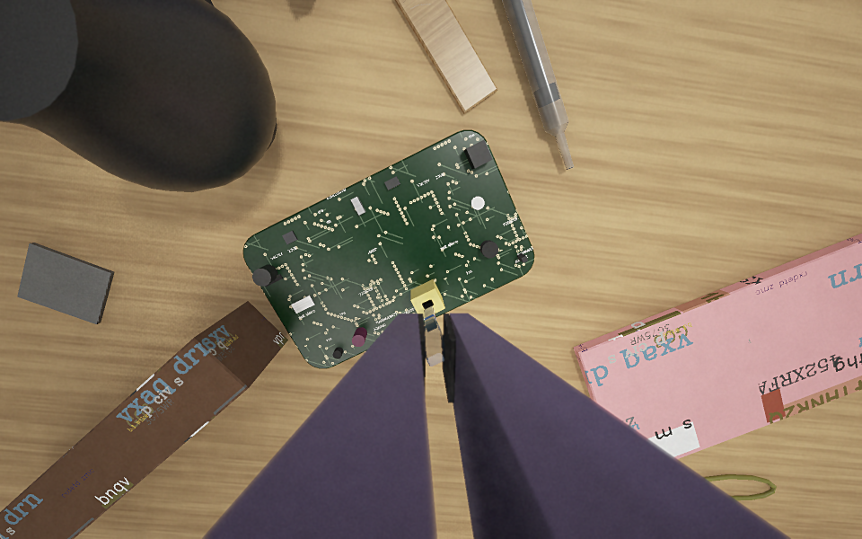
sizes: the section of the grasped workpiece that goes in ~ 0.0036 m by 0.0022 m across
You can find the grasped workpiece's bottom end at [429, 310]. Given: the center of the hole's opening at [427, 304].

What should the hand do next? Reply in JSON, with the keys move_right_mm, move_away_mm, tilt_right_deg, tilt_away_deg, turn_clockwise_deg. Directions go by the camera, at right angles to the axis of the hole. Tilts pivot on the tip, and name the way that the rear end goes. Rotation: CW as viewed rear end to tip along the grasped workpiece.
{"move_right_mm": -0.2, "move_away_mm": -0.1, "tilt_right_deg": 0, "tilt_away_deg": 0, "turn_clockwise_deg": 0}

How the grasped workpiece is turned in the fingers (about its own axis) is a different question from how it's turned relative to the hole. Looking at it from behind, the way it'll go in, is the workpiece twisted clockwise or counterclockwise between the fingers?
counterclockwise

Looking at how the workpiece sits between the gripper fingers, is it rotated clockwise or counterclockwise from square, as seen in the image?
Counterclockwise

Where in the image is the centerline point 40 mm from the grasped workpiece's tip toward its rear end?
[435, 358]

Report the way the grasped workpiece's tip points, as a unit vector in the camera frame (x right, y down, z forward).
[-0.04, -0.21, 0.98]

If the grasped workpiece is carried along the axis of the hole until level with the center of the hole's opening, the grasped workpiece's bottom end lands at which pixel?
[428, 304]
